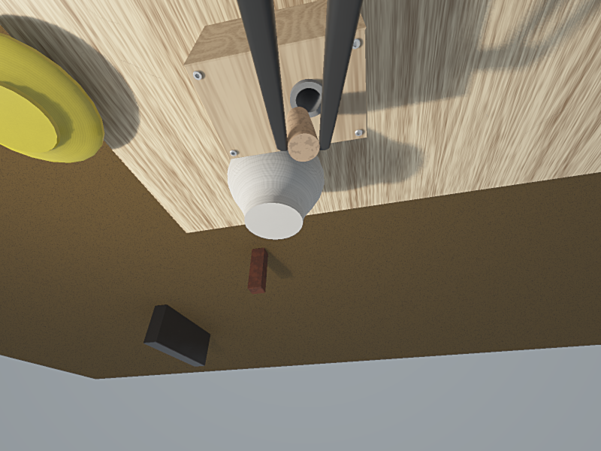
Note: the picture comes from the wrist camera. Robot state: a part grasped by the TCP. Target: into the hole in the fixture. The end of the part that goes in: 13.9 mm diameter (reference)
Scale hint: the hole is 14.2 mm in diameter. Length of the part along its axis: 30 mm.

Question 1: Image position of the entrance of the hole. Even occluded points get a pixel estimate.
x=308, y=100

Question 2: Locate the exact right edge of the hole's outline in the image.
x=321, y=100

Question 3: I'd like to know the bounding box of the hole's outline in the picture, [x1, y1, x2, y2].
[295, 87, 321, 112]

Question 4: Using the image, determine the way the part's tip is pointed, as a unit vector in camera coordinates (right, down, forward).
[-0.11, -0.71, 0.69]

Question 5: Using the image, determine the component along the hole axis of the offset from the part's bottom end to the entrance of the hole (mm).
10 mm

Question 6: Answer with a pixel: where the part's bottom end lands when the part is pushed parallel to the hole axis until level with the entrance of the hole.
x=298, y=107

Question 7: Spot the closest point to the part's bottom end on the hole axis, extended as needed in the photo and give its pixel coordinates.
x=309, y=110

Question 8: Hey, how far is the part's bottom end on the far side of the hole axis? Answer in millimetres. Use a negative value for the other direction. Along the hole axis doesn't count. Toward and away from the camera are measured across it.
4

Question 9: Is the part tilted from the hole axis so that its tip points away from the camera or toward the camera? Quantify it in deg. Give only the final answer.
Away, 6°

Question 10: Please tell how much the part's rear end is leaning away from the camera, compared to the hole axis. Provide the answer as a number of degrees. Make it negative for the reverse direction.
-6

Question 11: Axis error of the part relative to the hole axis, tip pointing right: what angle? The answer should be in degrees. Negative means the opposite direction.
-5
